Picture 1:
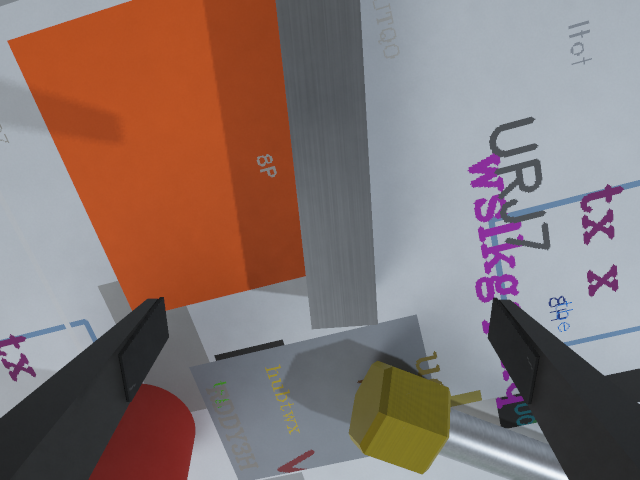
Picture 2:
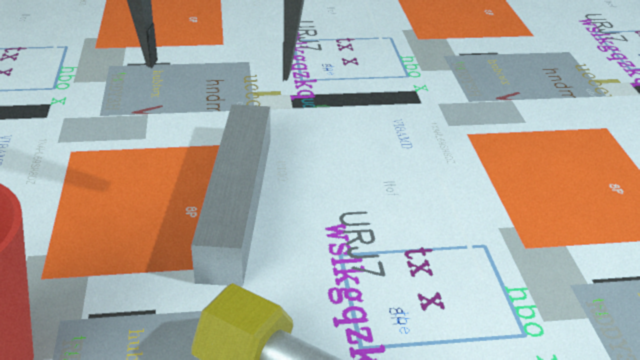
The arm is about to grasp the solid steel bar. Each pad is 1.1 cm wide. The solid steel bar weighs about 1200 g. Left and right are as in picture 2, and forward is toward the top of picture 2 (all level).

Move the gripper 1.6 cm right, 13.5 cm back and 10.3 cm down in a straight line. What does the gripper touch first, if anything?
The dumbbell
